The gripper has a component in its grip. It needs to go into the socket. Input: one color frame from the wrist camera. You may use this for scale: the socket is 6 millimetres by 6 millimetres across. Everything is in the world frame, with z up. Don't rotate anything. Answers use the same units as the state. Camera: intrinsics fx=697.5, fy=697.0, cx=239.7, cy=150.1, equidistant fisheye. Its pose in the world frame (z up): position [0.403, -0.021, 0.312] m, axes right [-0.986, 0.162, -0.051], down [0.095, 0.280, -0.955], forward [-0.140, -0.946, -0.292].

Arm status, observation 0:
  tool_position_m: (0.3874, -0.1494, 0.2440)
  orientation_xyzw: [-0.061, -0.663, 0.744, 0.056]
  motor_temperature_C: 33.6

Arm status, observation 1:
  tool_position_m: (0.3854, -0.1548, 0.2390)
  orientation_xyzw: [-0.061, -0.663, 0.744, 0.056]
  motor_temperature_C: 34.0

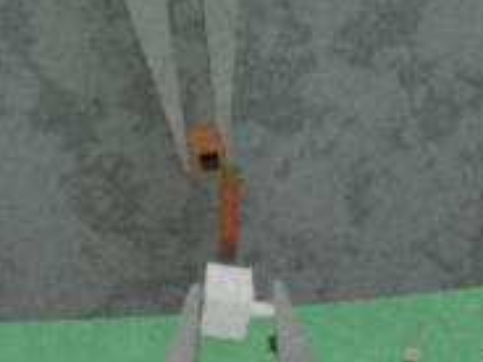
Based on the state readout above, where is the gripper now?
(0.3854, -0.1548, 0.2390)
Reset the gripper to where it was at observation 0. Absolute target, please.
(0.3874, -0.1494, 0.2440)
